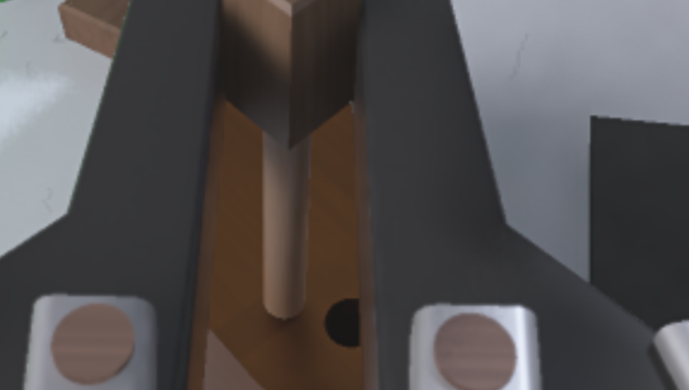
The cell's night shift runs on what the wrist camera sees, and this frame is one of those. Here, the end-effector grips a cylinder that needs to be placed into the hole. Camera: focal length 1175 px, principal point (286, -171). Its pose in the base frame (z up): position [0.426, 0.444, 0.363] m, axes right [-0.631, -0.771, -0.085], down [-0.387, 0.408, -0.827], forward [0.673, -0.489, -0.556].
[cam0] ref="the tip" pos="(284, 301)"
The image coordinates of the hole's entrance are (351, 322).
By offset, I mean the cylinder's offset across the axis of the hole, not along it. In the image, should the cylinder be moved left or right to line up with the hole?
Right
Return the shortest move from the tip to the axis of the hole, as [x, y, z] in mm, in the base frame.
[-5.9, -3.4, 0.0]
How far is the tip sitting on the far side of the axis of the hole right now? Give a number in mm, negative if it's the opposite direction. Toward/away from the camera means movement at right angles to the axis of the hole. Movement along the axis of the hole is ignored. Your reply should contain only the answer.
2.9
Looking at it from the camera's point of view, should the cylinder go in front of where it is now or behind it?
front
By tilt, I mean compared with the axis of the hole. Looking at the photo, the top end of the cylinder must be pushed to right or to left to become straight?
left
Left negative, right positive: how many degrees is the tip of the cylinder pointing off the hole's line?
-6°
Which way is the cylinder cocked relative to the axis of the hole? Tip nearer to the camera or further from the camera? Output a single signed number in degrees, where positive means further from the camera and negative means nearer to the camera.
1
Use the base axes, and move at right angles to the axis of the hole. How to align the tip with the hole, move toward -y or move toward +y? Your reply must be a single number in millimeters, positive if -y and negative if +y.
3.4
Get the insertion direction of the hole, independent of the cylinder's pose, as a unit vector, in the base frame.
[0.00, 0.00, -1.00]
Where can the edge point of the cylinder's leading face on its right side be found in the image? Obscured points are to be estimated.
(305, 300)
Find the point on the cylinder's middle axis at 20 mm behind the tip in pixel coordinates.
(287, 166)
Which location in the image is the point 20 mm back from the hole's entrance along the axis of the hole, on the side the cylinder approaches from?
(338, 184)
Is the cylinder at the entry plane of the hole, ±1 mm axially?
Yes
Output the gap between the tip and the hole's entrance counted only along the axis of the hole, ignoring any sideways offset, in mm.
0.3 mm
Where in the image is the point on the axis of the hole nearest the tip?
(351, 320)
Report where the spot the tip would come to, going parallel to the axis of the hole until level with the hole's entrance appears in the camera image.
(284, 303)
